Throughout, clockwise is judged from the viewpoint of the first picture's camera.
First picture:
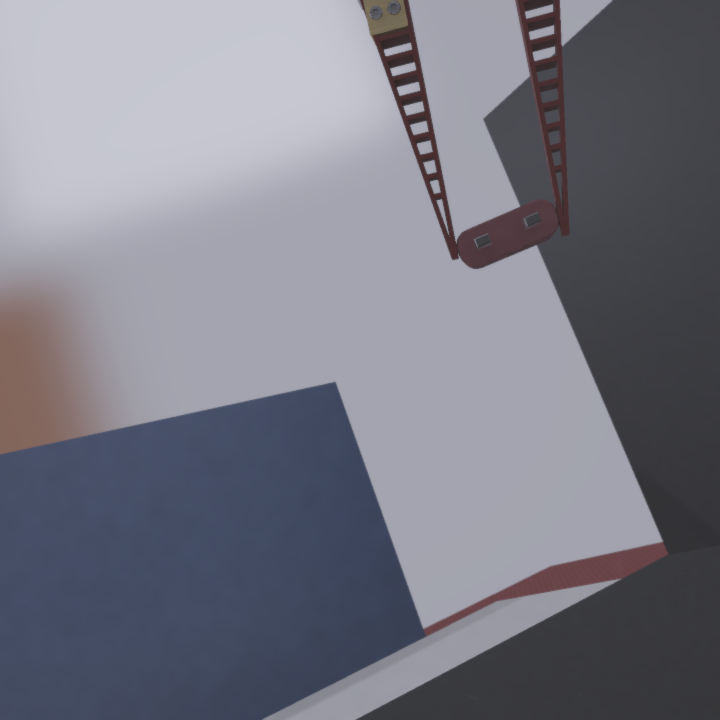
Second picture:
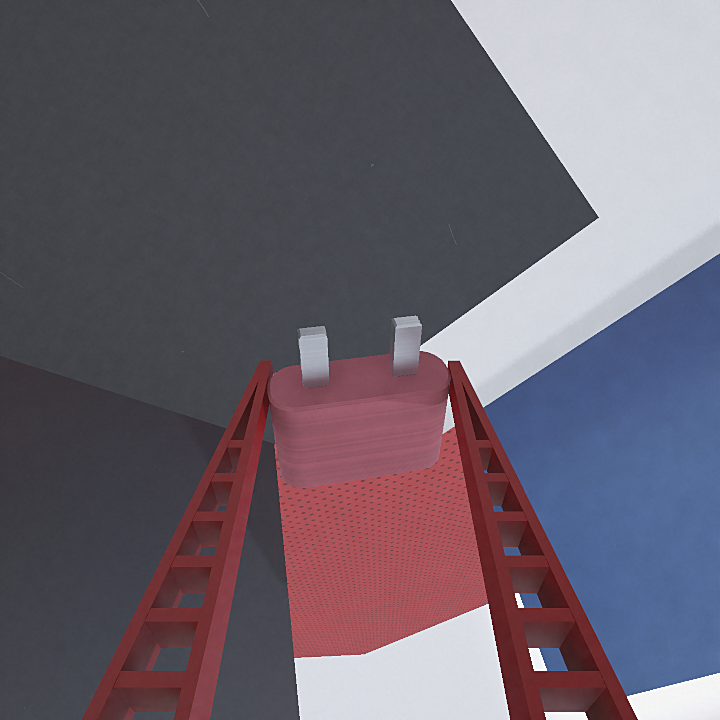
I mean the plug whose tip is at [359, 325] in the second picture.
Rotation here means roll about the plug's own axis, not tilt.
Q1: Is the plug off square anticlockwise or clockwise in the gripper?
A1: Anticlockwise

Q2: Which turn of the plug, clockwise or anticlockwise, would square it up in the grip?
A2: Clockwise
